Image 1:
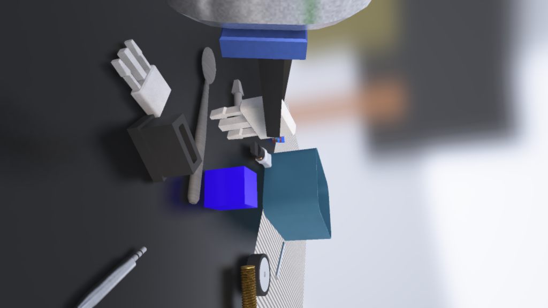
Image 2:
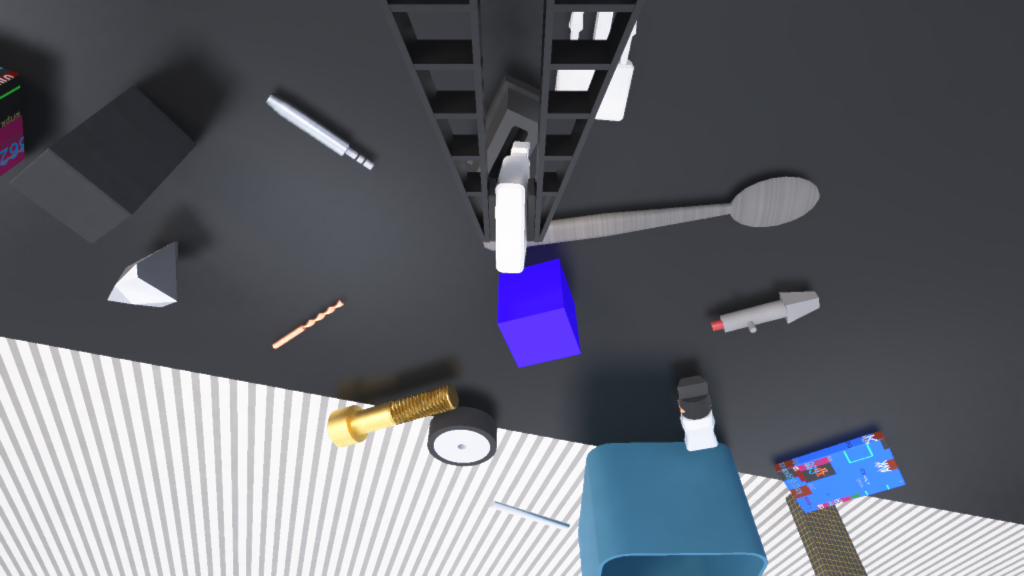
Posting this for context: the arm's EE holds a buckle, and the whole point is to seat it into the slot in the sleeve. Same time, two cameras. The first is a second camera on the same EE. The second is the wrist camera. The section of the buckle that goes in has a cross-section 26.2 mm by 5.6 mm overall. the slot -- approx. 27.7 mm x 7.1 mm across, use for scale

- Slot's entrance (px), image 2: x=506, y=157
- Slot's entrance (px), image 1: x=188, y=143
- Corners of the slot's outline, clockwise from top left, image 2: x=513, y=124, x=529, y=132, x=500, y=187, x=484, y=181

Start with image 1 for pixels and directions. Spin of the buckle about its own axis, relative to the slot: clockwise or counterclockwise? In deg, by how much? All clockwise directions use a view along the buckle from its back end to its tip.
26 degrees counterclockwise

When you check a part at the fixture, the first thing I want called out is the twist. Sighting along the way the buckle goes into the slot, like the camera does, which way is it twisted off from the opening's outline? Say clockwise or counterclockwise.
counterclockwise
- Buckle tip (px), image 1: x=220, y=125
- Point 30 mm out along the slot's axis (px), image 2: x=505, y=196

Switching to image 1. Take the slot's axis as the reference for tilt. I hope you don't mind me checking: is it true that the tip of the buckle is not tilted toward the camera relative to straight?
Yes

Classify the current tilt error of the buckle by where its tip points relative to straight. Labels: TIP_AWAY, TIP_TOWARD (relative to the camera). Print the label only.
TIP_AWAY
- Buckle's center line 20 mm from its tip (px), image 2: x=516, y=196
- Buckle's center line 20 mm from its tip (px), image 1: x=248, y=121
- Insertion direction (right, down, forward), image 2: [0.00, -0.65, 0.76]

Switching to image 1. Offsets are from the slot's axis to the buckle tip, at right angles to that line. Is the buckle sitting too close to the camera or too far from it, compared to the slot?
Too close

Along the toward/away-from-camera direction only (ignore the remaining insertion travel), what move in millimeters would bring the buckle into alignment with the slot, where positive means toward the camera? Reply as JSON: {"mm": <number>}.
{"mm": -2}
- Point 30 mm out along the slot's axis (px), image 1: x=230, y=138
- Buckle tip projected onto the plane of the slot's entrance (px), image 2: x=520, y=141

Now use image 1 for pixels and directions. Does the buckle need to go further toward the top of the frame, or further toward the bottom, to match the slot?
Further toward the bottom
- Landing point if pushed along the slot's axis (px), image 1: x=184, y=130
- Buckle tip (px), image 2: x=521, y=173

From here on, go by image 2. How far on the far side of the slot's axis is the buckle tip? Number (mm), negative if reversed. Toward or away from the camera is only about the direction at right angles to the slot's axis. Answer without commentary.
-7
